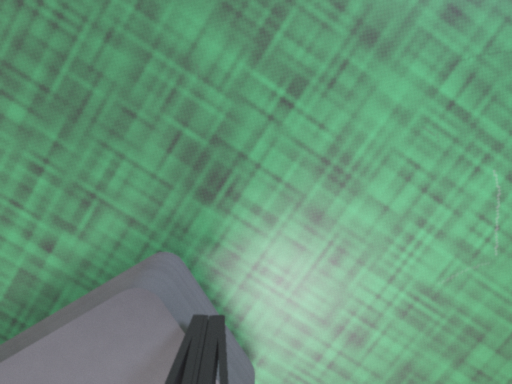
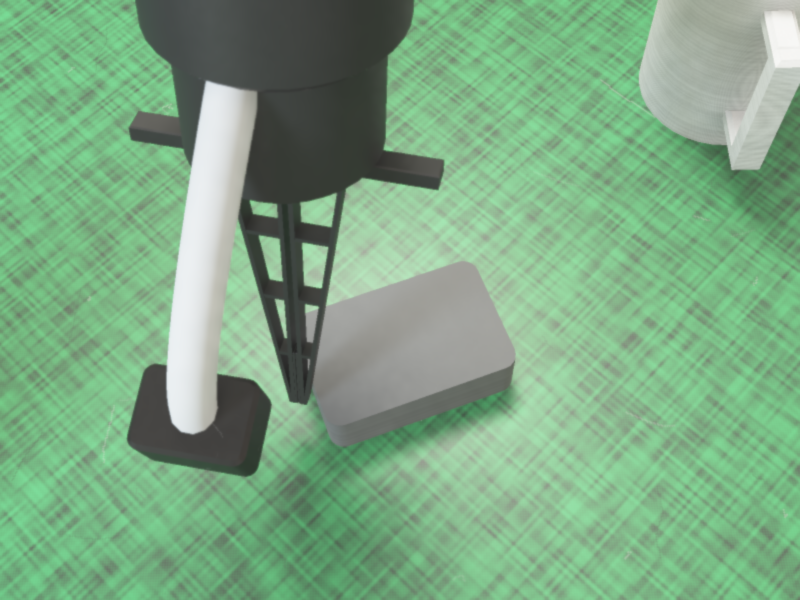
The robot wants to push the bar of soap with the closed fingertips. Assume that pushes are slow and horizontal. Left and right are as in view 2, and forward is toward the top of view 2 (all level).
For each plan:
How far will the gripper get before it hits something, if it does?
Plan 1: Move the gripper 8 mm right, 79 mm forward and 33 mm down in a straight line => About 4 mm
